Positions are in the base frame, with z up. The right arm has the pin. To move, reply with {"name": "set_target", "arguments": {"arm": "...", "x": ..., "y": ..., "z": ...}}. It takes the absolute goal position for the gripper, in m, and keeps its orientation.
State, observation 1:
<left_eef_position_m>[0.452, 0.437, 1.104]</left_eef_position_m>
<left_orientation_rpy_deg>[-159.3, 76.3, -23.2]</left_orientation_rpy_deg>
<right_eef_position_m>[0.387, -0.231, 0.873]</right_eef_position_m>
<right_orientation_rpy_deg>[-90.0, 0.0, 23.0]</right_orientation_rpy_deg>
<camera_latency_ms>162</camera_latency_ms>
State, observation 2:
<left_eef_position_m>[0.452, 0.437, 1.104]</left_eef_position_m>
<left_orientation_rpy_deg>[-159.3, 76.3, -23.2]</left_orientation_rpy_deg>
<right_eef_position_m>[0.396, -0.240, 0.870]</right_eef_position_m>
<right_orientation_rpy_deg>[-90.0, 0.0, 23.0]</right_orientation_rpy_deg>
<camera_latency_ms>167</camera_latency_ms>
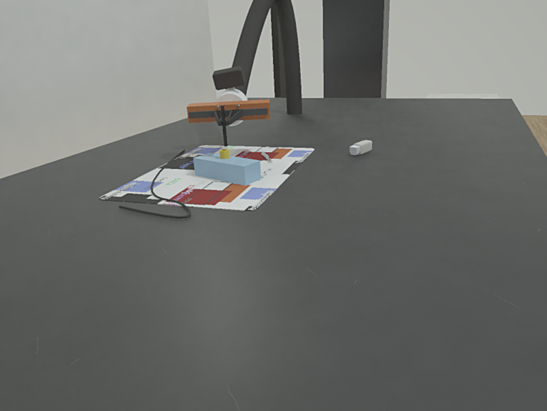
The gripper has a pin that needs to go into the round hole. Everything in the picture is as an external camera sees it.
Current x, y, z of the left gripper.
[0.452, 0.437, 1.104]
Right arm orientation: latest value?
[-90.0, 0.0, 23.0]
